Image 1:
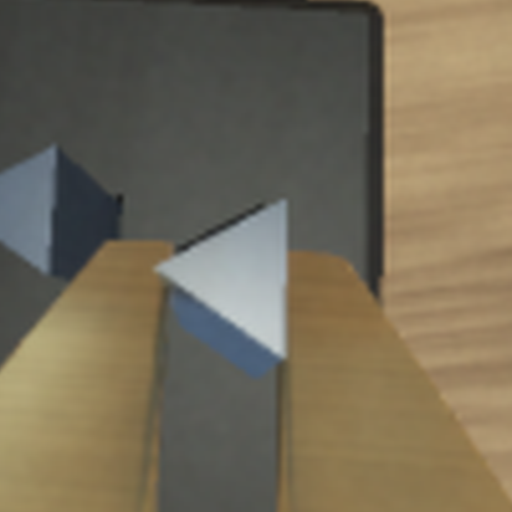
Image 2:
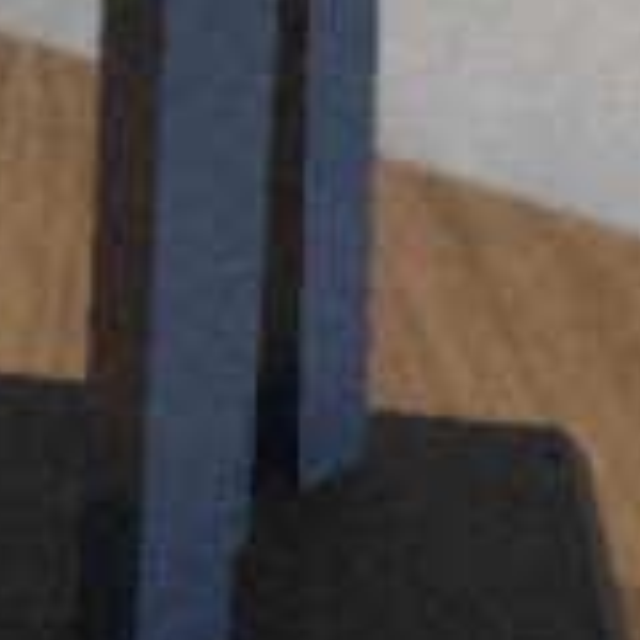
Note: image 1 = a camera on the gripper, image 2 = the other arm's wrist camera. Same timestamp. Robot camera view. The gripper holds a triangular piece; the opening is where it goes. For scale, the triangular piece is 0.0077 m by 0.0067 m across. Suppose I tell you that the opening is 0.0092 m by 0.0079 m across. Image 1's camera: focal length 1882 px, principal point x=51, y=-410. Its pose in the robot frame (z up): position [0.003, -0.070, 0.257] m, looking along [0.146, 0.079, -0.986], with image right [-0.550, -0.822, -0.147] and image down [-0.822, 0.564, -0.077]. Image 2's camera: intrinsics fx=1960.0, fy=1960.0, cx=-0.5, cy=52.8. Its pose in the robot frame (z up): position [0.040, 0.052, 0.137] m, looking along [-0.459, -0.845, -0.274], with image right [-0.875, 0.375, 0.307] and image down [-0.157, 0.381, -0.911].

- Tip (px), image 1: x=232, y=330
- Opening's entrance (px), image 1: x=232, y=254
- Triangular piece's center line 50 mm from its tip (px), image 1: x=237, y=300
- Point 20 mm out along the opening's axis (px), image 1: x=229, y=245
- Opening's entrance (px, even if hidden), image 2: x=198, y=461
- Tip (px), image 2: x=301, y=465
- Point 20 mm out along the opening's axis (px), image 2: x=214, y=148
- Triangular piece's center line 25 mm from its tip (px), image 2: x=310, y=65
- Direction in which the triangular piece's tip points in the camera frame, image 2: [0.00, 0.98, 0.17]
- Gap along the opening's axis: 0.3 mm
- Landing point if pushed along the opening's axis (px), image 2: x=301, y=470
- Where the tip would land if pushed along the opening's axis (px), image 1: x=232, y=330
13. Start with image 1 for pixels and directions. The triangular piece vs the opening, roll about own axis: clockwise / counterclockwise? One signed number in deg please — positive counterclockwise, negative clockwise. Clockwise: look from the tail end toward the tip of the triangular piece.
0
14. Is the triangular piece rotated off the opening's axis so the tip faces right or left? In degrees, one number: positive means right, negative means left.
-1
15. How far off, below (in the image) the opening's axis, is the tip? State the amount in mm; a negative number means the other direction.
+6.3
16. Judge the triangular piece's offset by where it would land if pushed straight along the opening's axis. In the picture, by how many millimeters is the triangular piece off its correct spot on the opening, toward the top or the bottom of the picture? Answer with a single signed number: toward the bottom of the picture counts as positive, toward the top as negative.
+6.3 mm
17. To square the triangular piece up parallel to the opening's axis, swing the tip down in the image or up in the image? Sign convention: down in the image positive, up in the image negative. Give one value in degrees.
-2
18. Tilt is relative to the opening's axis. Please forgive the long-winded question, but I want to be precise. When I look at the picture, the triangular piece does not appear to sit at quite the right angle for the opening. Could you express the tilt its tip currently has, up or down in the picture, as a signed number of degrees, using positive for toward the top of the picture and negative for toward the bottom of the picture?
-2°
